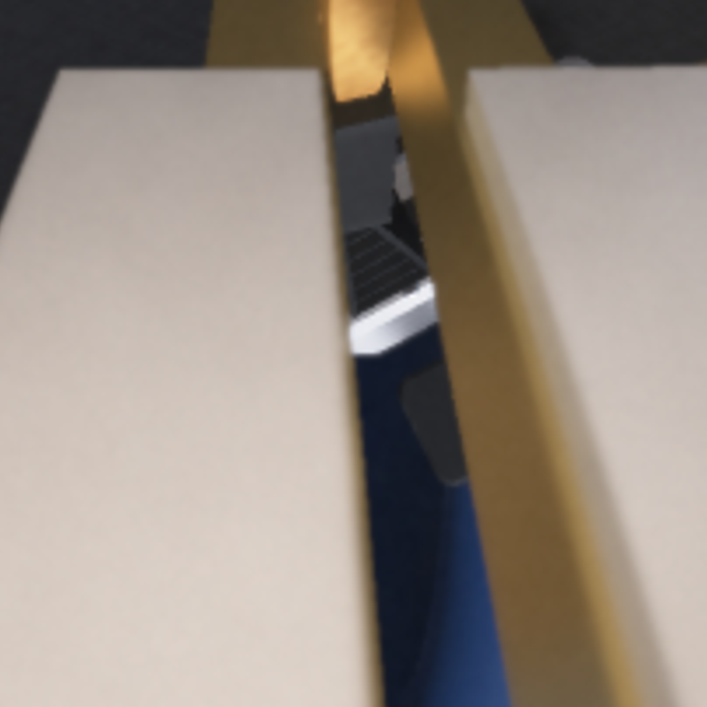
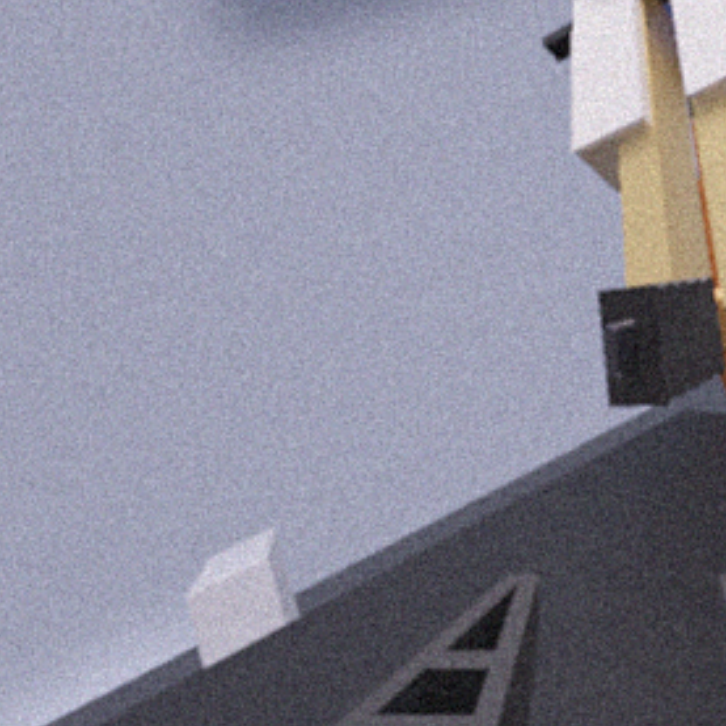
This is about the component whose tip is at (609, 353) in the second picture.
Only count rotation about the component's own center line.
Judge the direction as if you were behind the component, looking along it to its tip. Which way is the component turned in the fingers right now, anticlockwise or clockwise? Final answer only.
Anticlockwise
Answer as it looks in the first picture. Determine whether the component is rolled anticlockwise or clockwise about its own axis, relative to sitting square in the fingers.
Anticlockwise
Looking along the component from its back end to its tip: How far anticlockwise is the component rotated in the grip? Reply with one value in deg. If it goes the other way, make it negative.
13.5
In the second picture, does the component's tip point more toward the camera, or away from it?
Toward
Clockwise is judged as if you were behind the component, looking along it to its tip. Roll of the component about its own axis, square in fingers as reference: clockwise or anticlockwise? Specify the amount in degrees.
13.5 degrees anticlockwise
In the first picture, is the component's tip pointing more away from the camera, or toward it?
Away
